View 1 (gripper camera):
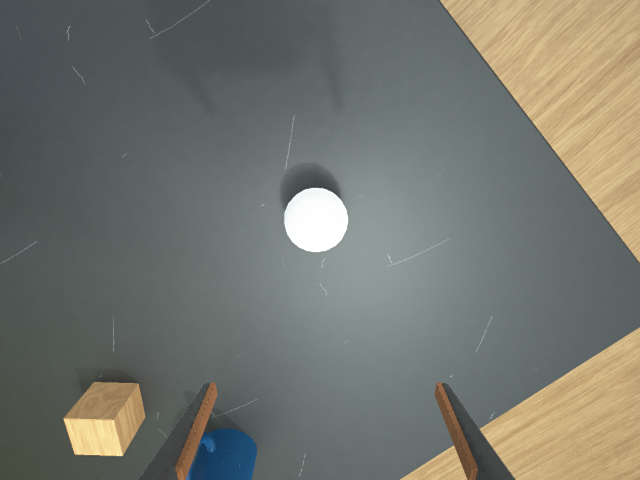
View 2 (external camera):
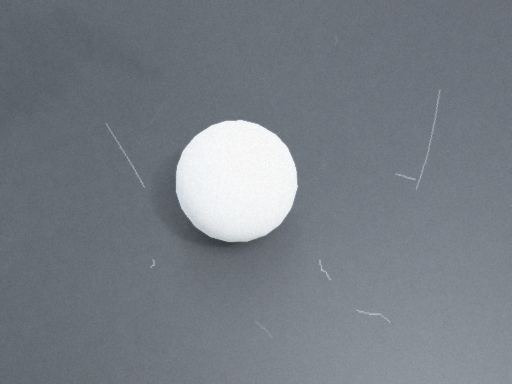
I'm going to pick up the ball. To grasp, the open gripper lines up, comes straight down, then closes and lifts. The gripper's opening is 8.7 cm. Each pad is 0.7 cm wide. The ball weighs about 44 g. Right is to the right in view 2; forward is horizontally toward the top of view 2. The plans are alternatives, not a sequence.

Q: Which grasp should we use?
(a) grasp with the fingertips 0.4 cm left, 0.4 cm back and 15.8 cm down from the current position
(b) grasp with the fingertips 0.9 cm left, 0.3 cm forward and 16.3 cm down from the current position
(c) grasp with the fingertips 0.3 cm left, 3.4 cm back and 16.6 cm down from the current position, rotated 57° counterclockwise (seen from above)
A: (b)
